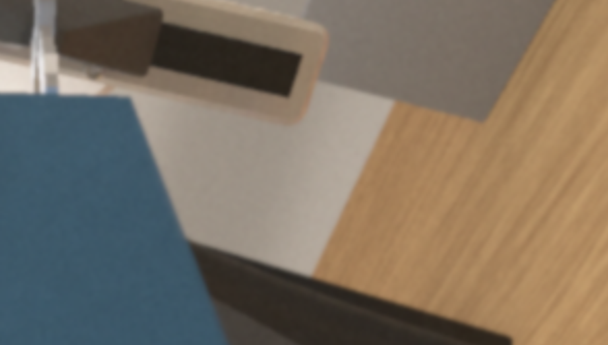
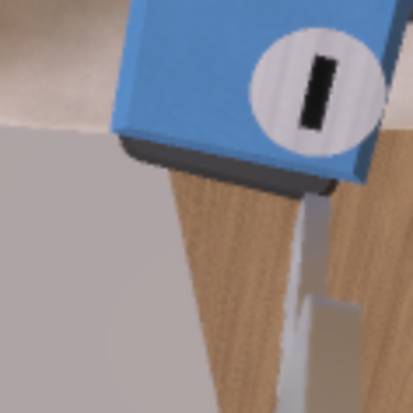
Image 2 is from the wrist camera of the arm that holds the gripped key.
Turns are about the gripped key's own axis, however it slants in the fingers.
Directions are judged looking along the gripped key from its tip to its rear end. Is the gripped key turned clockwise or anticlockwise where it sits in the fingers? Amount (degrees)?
Anticlockwise, 11°
